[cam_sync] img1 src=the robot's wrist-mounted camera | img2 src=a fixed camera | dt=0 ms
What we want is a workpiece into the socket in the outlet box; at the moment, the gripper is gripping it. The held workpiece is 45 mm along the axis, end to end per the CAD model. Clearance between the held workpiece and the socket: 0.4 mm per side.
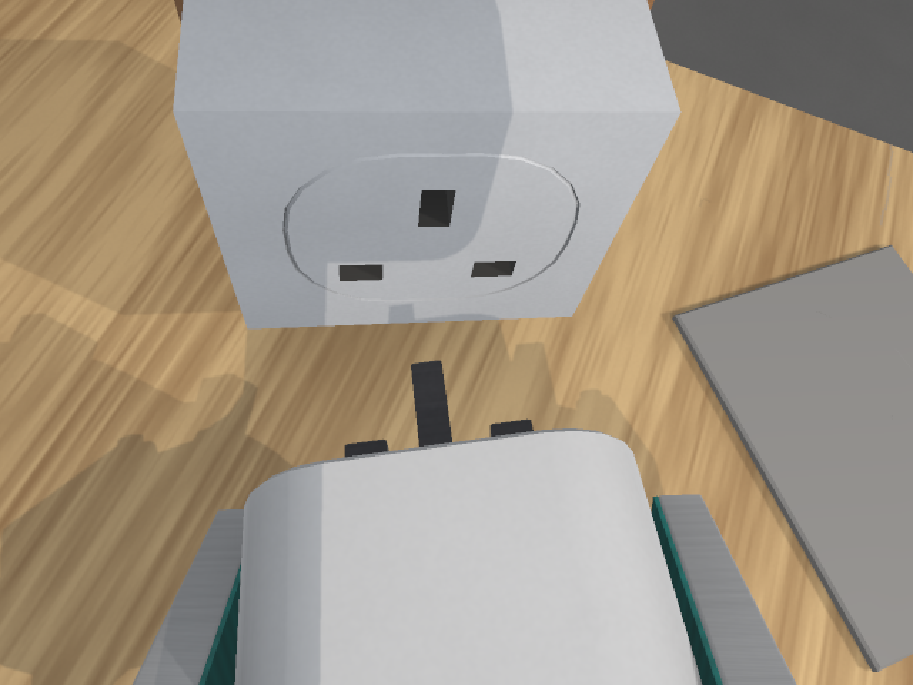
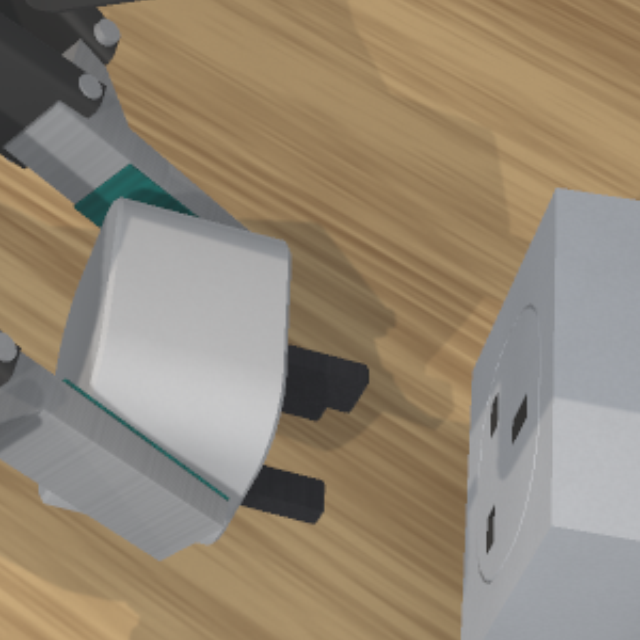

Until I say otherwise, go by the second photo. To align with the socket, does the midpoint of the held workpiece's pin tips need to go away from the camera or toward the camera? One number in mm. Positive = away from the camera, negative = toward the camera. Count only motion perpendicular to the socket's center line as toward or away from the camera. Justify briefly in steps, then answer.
The second photo: tip at [343, 417], socket at [507, 443]
The first photo: tip at [433, 404], socket at [432, 238]
Let g be the gap along the axis, d the offset away from the second photo's camera, and s the offset downward in the second photo
s ≈ 0.3 mm
In the second photo it looks 26.1 mm out along the axis: 0.98 g + 0.2 d = 26.1
In the first photo it looks -2.2 mm across the axis (right is positive): -0.64 d + 0.77 s = -2.2
Solving: g = 25.9 mm, d = 3.8 mm
=> -3.8
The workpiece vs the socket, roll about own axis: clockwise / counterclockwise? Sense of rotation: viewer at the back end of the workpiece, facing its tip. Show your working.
Across its tip, its midline runs from [342, 485] to [344, 353]
Matched to the socket, that would run from [337, 492] to [348, 346]
So it's rolled about 8° counterclockwise
=> Counterclockwise
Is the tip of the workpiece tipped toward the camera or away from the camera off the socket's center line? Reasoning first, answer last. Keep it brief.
If it were straight, the workpiece would be seen about 83° from end-on
It's seen about 75° from end-on
Its back end leans 83 - 75 = 8° toward the camera, so its tip points away from the camera
=> Away
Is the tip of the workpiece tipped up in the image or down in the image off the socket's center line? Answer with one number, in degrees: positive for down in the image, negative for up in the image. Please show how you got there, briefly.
Tip at [343, 417]
30 mm back along its center line: [168, 371]
If it were straight, that would be at [162, 387]
The difference has a component of 16.1 px up in the image
At about 6.07 px/mm, that's 16.1 / 6.07 = 2.7 mm
Its back end leans asin(2.7 / 30) = 5° that way, so its tip points down in the image
=> 5
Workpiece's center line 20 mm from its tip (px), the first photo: [449, 540]
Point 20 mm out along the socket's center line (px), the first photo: [444, 356]
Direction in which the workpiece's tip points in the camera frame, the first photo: [-0.12, -0.81, 0.58]
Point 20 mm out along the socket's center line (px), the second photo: [382, 422]
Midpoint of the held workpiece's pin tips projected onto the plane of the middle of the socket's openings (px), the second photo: [502, 444]
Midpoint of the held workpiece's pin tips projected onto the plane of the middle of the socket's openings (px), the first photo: [419, 251]
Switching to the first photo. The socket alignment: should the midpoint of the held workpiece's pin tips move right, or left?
Right
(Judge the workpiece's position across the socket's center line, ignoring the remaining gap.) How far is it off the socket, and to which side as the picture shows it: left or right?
2.2 mm to the left
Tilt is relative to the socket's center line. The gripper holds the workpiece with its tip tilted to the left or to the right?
The tip is tilted to the left.
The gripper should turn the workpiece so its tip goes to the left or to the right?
So the tip goes to the right.
